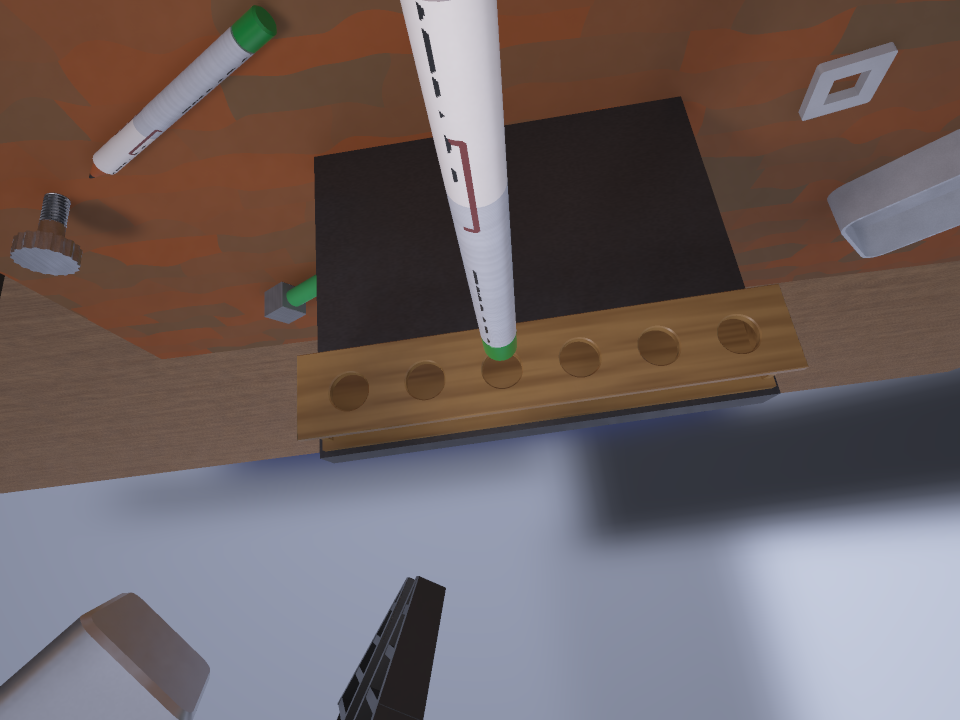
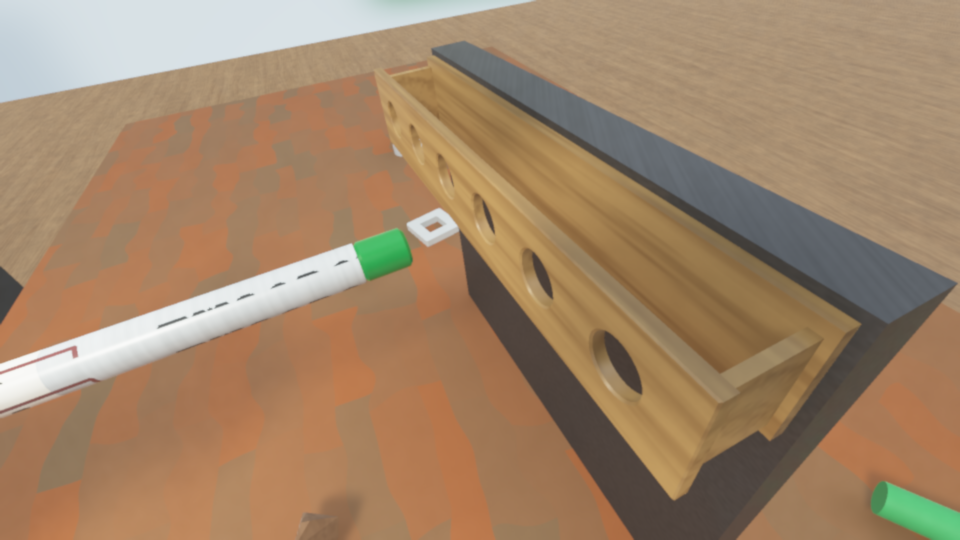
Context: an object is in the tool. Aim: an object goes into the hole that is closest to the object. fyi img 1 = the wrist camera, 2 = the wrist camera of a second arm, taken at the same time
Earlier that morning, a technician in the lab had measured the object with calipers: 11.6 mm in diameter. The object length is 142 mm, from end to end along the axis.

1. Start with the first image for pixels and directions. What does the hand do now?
It's lined up and straight, so push it straight in.
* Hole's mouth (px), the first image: [502, 368]
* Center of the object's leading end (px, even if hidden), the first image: [500, 345]
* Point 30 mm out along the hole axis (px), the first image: [498, 341]
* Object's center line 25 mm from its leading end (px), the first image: [496, 317]
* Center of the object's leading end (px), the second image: [406, 246]
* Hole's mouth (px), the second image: [482, 219]
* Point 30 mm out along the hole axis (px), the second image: [387, 252]
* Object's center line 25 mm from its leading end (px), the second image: [320, 276]
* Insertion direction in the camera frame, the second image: [0.90, -0.35, 0.27]
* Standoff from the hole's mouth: 24.2 mm
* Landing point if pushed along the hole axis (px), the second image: [482, 219]
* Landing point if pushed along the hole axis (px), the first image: [503, 367]
